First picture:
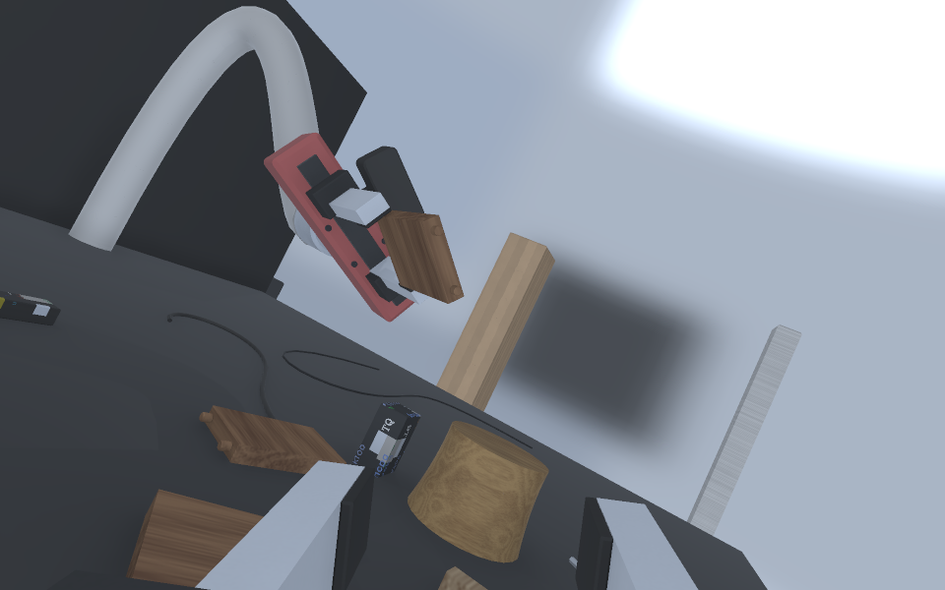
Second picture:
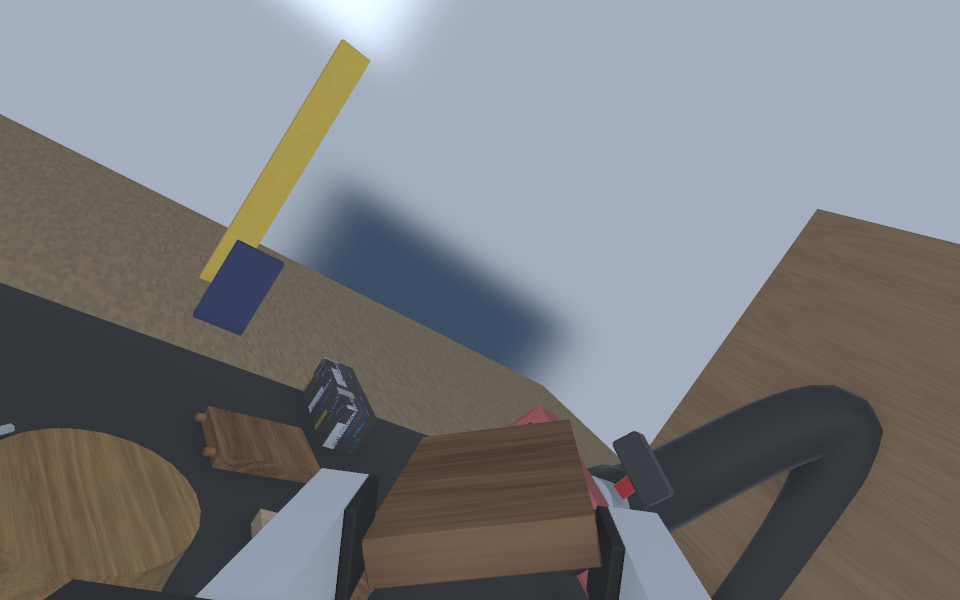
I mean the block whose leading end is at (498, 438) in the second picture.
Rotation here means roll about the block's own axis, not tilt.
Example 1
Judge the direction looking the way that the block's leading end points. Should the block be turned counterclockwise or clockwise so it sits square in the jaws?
Clockwise

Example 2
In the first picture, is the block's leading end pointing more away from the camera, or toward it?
Toward

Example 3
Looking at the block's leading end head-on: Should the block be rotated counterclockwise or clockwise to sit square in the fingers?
Counterclockwise

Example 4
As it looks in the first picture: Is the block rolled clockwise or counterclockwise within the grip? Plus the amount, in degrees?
Clockwise, 15°

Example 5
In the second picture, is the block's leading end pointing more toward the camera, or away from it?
Away
